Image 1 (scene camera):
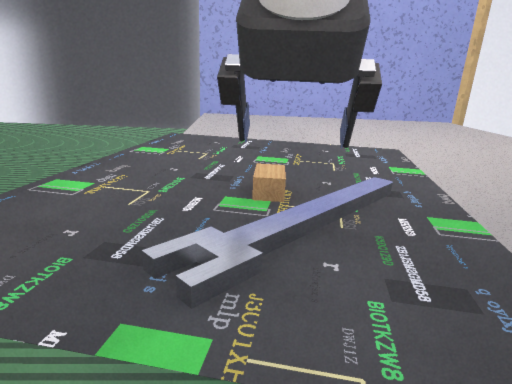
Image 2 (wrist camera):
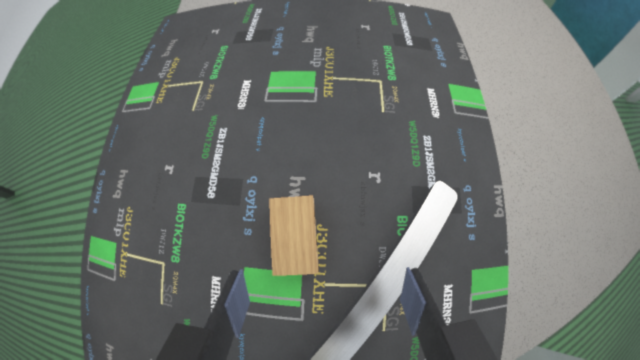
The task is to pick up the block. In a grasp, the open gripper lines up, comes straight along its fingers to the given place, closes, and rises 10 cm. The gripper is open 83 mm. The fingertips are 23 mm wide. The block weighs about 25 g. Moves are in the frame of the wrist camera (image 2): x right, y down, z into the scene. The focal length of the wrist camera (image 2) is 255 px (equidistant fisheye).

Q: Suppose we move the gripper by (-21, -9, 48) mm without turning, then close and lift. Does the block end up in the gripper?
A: Yes.

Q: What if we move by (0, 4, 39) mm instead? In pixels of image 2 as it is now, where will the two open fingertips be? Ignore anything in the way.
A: (262, 269) and (385, 268)

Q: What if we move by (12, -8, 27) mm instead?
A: (275, 259) and (408, 255)
